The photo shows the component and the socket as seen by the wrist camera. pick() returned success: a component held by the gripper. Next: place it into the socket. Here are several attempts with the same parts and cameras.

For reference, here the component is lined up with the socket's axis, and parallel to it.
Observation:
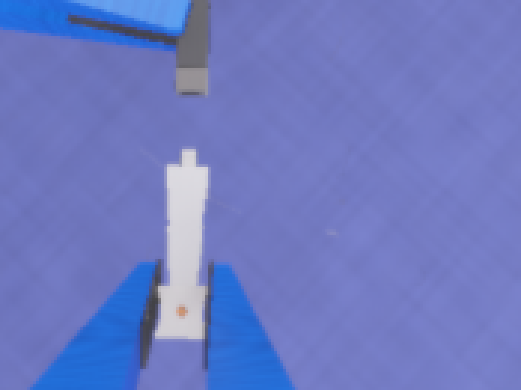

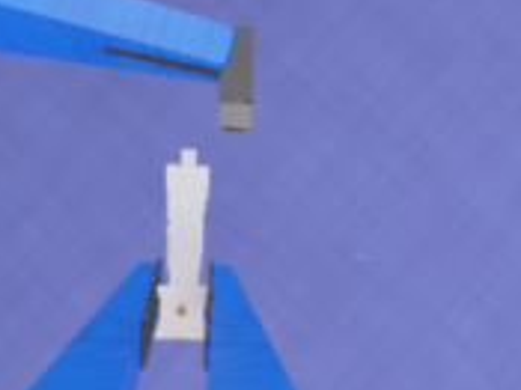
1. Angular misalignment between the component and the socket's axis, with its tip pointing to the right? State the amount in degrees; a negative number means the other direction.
0

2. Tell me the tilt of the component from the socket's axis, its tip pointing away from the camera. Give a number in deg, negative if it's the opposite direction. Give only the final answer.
0

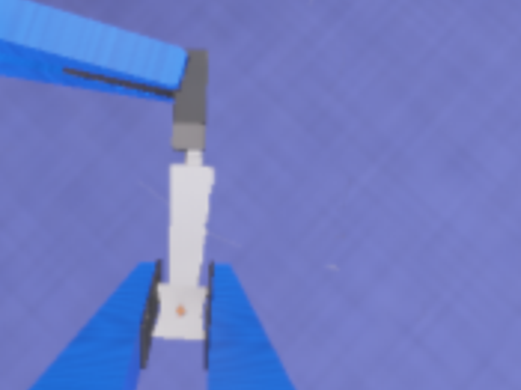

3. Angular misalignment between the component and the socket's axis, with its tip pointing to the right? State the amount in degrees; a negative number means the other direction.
2

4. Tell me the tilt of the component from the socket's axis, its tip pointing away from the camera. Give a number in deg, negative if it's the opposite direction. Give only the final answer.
0

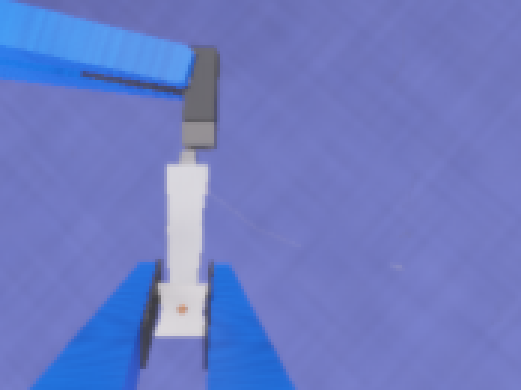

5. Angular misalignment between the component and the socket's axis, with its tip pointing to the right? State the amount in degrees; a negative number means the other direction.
0

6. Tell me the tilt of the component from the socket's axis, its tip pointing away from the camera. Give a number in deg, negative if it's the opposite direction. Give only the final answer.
3
